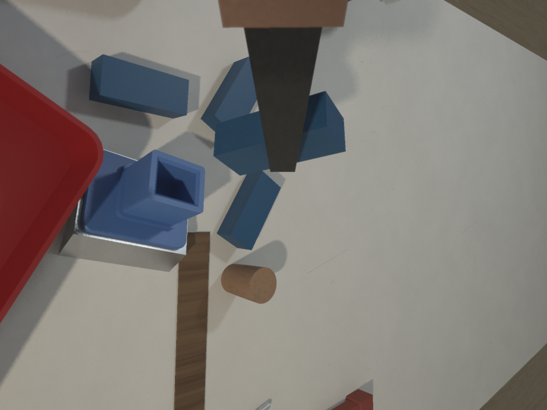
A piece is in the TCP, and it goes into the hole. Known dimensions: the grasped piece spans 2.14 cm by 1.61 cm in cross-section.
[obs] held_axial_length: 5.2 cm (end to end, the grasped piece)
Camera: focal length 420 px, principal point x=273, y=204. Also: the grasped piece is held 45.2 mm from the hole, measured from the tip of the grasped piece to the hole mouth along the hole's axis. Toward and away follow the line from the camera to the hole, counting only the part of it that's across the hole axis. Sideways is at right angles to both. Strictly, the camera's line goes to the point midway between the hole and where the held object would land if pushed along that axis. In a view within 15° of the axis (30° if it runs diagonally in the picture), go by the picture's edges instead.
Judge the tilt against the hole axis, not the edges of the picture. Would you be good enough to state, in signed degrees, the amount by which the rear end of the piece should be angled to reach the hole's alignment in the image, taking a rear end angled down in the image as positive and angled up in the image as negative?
-12°

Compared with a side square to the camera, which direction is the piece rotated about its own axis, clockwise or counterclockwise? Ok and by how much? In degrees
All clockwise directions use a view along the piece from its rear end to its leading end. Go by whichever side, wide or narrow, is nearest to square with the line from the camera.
clockwise, 34°

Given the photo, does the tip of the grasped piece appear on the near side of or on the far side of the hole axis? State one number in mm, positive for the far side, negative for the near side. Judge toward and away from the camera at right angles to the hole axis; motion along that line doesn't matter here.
-2.6

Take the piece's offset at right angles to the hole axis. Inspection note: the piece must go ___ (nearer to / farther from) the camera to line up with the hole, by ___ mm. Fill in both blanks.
Farther from, 2.6 mm

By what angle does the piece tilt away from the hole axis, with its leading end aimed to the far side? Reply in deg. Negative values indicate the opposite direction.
-13

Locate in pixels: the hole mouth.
x=178, y=182

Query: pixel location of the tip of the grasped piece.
x=228, y=150

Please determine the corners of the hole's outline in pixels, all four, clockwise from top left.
x=160, y=159, x=197, y=172, x=196, y=203, x=157, y=192

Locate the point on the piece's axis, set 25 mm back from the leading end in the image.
x=276, y=137

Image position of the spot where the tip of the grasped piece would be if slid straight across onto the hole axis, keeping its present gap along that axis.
x=233, y=152

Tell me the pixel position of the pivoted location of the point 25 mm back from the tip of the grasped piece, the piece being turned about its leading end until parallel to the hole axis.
x=266, y=129

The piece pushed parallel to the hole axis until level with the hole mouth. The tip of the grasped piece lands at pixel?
x=173, y=180
